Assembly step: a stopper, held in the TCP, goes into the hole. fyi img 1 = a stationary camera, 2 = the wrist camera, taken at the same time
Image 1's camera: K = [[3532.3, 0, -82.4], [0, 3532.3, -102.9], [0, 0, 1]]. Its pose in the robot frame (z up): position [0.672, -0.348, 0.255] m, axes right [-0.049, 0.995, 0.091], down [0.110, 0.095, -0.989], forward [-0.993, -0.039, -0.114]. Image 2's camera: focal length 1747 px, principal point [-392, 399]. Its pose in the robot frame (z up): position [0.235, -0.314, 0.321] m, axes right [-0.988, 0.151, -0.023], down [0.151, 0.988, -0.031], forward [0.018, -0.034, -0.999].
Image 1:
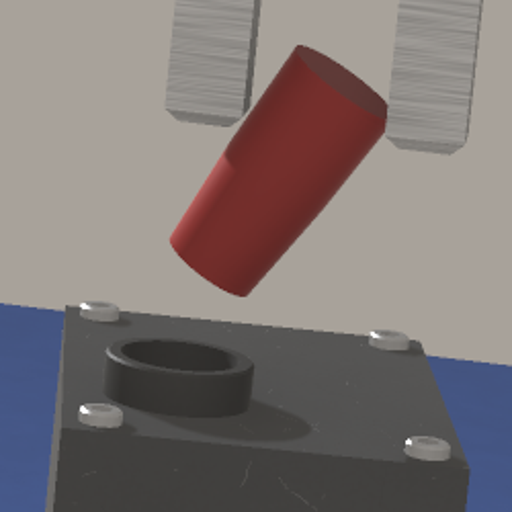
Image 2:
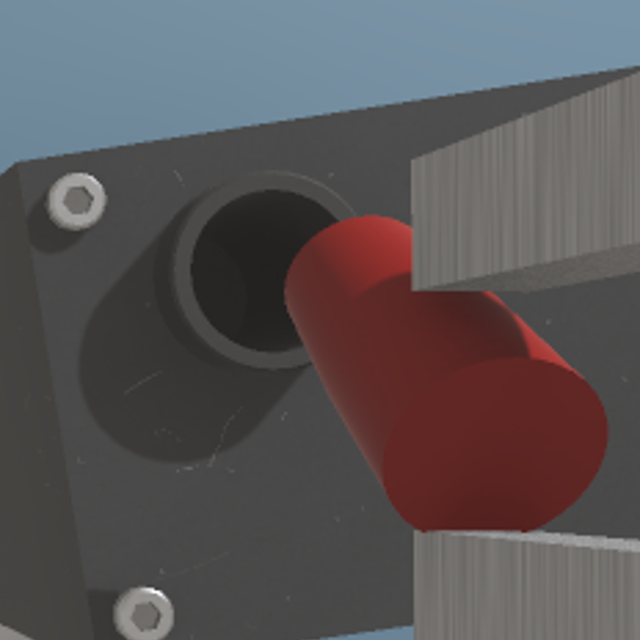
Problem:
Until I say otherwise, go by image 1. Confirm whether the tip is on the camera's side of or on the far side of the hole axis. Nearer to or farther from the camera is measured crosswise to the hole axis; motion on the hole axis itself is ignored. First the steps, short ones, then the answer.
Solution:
Image 1: tip at [208, 266], hole at [180, 355]
Image 2: tip at [358, 281], hole at [273, 271]
Let g be the gap along the axis, d the offset away from image 1's camera, and s the offset to the right in image 1
s ≈ 2.8 mm
In image 1 it looks 13.4 mm out along the axis: 0.97 g + 0.23 d = 13.4
In image 2 it looks 7.2 mm out along the axis: 0.35 g + 0.92 d - 0.17 s = 7.2
Solving: g = 13.0 mm, d = 3.4 mm
=> far side

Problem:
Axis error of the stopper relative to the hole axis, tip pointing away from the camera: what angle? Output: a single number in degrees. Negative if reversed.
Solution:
+5

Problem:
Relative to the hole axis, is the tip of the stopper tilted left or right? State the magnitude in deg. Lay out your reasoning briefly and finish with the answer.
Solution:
Tip at [208, 266]
30 mm back along its center line: [328, 105]
If it were straight, that would be at [229, 64]
The difference has a component of 102.8 px right
At about 6.94 px/mm, that's 102.8 / 6.94 = 14.8 mm
Its rear end leans asin(14.8 / 30) = 30° that way, so its tip points left
=> left, 30 degrees

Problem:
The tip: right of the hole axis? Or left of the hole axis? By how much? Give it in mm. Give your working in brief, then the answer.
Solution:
Tip at [208, 266], hole at [180, 355]
Gap along the axis ≈ 13.0 mm
Pushed straight in, it lands at [200, 352]
Its miss has a component of 19.3 px right
Scale that way ≈ 6.86 px/mm
Offset = 19.3 / 6.86 = 2.8 mm
=> right, 2.8 mm
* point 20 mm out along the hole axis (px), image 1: [193, 221]
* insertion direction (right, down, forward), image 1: [-0.09, 0.99, 0.11]
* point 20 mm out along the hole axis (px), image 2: [348, 249]
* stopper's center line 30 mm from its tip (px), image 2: [474, 428]
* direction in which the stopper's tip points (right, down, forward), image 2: [0.05, -0.47, 0.88]
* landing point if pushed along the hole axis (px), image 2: [308, 293]

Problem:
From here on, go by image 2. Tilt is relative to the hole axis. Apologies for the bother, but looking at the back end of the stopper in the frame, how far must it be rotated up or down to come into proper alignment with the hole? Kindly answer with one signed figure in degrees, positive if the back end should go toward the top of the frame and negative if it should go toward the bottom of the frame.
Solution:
+28°

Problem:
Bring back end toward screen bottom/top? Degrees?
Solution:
Toward screen top, 28°

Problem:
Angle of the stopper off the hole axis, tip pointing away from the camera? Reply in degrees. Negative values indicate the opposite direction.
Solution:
+10
